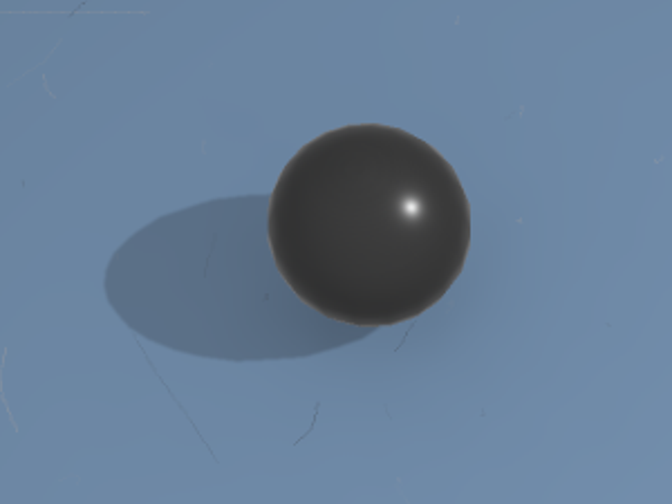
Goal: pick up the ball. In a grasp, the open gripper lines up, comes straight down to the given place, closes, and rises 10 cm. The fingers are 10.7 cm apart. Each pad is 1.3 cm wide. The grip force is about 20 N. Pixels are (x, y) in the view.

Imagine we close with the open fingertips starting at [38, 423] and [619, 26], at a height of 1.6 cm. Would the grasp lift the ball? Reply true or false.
true
